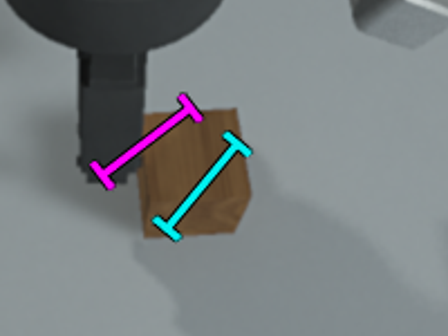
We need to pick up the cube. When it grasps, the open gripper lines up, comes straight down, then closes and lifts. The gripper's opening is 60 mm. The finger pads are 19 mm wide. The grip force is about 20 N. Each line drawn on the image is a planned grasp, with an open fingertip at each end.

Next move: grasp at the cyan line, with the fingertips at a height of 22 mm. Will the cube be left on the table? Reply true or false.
true
